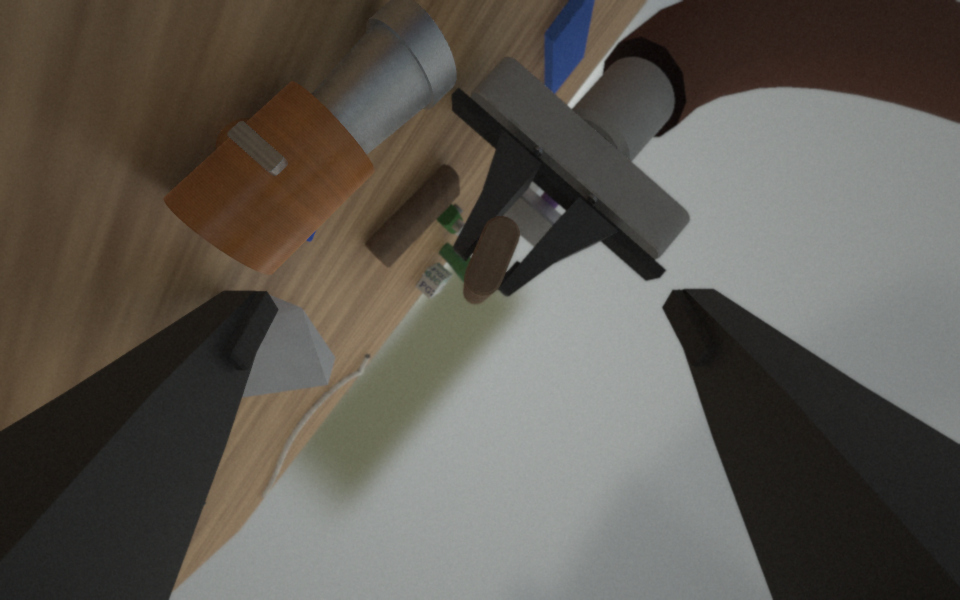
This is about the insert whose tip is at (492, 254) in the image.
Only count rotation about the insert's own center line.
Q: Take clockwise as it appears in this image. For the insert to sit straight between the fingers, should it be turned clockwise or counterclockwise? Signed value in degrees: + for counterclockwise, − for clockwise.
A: -18

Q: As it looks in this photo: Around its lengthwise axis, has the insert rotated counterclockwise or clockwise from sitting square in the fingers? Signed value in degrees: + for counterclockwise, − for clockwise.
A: 18

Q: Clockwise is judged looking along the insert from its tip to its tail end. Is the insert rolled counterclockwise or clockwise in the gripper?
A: counterclockwise
